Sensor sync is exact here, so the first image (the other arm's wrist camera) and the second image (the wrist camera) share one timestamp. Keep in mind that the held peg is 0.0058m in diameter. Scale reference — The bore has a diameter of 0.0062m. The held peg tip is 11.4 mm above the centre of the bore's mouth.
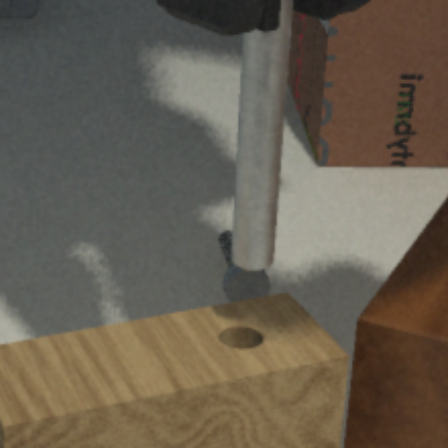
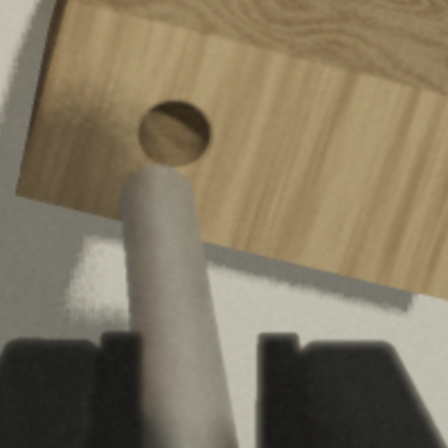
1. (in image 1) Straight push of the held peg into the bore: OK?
Not yet. Tilt the held peg's back end 6° away from the camera, pivoting on its tip. Shift the held peg 1.0 mm left and 0.9 mm toward the camera. Then push it straight in.
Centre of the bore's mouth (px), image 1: [241, 335]
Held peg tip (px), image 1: [252, 261]
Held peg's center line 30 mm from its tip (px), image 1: [265, 59]
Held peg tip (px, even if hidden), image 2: [157, 197]
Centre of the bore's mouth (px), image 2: [174, 136]
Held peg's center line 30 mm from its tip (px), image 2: [179, 379]
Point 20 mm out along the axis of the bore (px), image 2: [172, 248]
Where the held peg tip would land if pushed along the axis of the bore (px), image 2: [159, 136]
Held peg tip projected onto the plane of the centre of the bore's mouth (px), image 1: [248, 332]
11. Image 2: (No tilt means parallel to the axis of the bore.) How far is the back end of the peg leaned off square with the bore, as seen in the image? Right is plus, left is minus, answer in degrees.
3°
